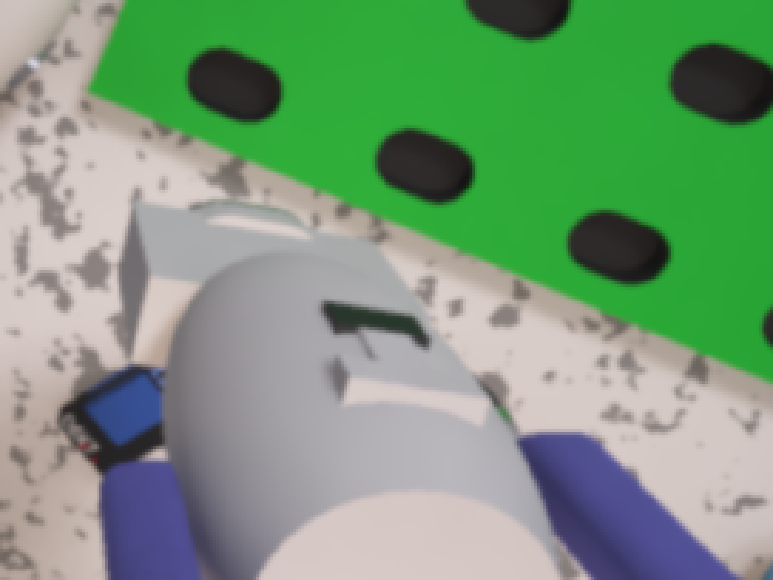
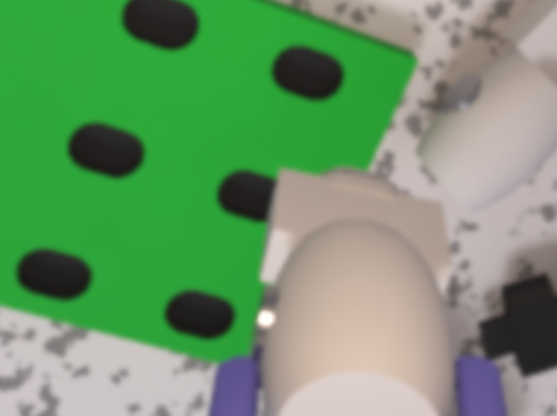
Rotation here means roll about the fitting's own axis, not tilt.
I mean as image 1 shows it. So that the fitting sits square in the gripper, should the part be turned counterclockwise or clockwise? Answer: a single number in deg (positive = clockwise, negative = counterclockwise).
-14
